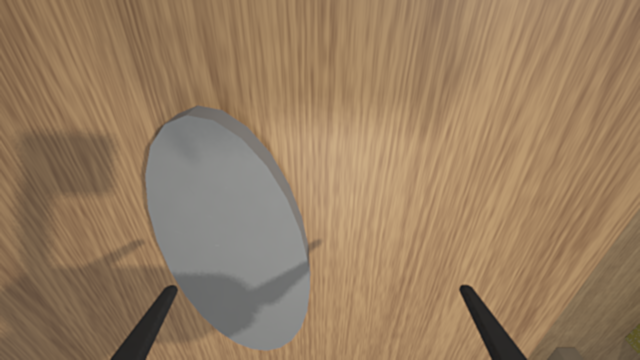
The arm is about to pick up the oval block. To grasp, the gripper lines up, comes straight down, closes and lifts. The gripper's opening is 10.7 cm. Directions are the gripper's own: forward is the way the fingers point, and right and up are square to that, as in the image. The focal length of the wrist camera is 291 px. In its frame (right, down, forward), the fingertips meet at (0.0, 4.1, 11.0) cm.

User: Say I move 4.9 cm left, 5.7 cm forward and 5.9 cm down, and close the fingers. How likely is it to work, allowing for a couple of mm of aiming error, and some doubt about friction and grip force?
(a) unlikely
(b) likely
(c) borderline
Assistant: c

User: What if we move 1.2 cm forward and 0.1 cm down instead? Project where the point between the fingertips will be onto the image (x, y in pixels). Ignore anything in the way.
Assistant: (318, 264)

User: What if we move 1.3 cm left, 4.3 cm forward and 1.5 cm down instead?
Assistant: (294, 237)
